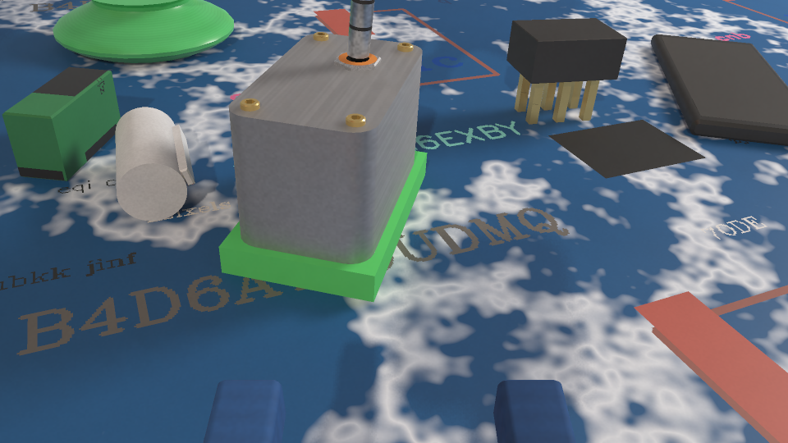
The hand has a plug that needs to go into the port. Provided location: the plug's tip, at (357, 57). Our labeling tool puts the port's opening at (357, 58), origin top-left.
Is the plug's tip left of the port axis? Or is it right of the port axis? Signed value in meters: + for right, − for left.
0.0000
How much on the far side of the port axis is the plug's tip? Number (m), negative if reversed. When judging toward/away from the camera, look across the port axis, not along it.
0.0000
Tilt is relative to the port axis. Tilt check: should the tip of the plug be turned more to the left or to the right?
right
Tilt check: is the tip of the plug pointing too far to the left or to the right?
left
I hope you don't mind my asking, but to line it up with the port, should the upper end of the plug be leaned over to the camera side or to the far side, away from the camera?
Far side
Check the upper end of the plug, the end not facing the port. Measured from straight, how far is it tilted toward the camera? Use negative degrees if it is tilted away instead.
4°
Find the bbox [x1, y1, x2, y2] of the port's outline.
[346, 54, 369, 62]
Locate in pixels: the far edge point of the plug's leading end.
(357, 53)
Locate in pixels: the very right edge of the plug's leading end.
(365, 57)
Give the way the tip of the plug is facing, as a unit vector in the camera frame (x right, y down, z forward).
[-0.11, 0.79, 0.61]
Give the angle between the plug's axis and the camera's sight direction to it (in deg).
66
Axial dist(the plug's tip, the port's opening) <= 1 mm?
Yes
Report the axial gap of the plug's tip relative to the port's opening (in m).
0.0004
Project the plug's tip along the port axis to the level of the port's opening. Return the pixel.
(357, 58)
